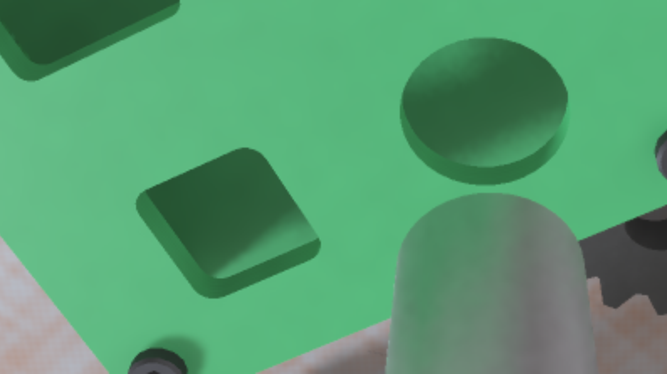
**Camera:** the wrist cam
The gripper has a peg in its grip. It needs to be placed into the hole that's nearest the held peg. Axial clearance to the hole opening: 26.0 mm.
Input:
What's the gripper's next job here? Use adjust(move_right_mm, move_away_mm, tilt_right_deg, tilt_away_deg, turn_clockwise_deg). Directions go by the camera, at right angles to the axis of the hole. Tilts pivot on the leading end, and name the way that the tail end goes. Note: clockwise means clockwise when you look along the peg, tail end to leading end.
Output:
adjust(-0.4, 0.0, 0, 0, 0)
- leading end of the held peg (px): (490, 271)
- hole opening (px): (485, 113)
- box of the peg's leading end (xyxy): [396, 192, 584, 345]
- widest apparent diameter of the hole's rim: 170 px
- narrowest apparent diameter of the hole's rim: 147 px
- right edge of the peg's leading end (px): (584, 270)
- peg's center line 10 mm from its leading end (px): (491, 355)
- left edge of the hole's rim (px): (399, 114)
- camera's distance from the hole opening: 12.6 cm
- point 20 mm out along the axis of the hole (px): (485, 228)
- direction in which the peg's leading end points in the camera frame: [0.00, -0.37, 0.93]
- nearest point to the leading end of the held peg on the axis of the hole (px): (486, 272)
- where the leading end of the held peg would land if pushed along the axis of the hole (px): (488, 113)
